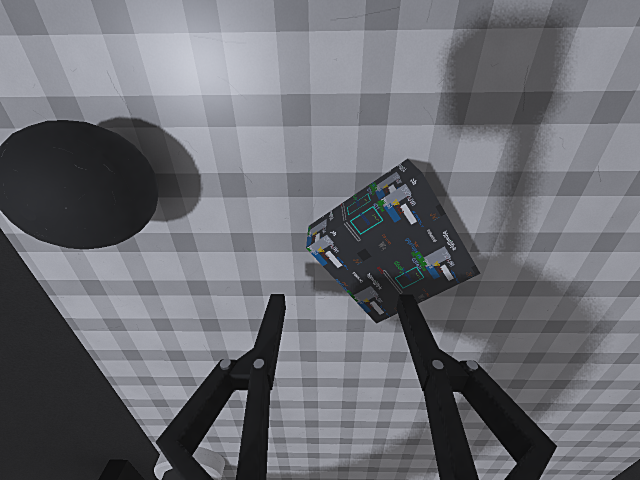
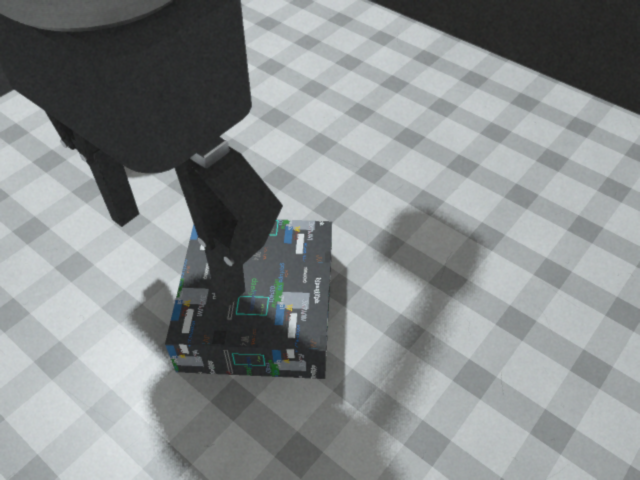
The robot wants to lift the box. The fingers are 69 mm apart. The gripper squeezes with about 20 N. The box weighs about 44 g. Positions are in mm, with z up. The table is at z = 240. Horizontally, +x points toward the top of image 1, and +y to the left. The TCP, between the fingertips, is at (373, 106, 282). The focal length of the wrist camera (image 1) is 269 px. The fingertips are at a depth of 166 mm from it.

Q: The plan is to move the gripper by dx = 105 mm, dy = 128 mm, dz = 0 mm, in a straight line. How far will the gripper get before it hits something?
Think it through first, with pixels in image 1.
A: Path of the gripper's tip: (341, 301) to (47, 113)
Height above the table: 42 mm to 42 mm
After 83 mm, a finger hits the ball at (135, 215).
Answer: About 83 mm

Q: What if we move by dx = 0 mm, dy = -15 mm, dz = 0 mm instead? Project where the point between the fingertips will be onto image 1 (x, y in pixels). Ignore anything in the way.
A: (366, 302)

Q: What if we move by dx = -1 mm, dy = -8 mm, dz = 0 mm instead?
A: (353, 303)
